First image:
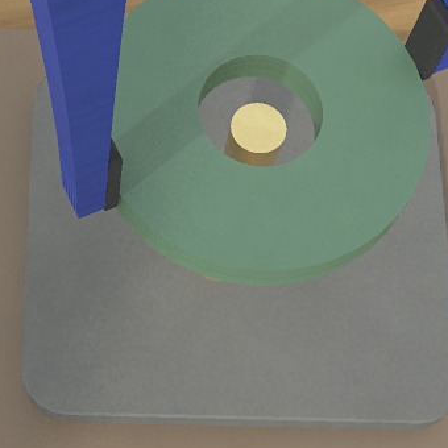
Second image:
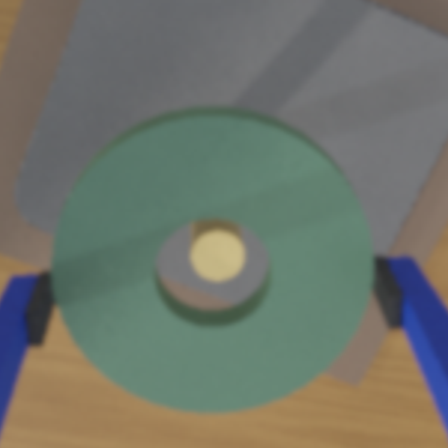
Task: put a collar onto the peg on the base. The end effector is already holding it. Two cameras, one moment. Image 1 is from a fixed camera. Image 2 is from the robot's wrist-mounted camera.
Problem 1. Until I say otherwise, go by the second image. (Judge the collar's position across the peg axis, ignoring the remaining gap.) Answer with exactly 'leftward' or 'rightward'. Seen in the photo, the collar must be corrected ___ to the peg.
rightward

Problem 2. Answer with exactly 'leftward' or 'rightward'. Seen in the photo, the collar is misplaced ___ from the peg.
leftward

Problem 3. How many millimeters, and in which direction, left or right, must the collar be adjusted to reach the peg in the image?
0.9 mm, right
